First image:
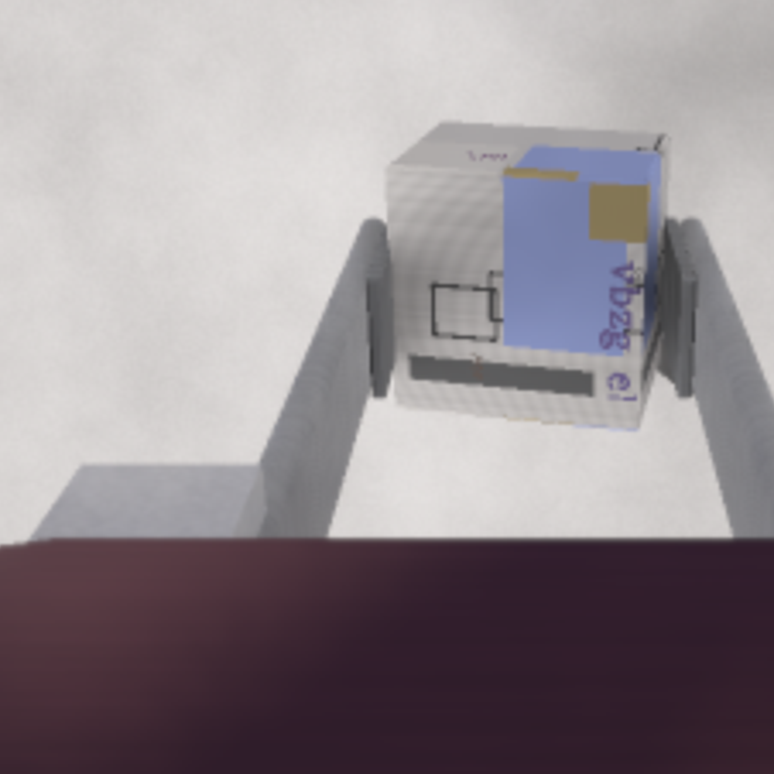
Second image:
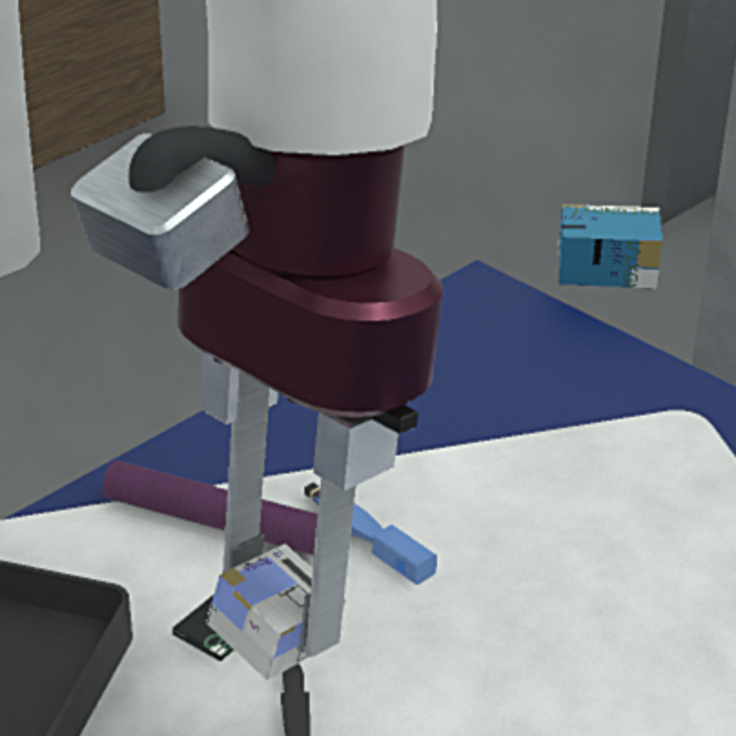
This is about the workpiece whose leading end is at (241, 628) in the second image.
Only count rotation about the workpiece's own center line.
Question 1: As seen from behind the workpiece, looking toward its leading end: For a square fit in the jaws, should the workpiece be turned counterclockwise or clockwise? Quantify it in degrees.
clockwise, 12°
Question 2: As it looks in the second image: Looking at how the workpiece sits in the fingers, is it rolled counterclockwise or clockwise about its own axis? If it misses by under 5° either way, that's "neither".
clockwise
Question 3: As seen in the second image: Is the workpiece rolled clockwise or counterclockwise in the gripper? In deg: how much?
clockwise, 12°
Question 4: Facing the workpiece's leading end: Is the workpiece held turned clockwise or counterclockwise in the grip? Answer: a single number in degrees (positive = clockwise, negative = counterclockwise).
+12
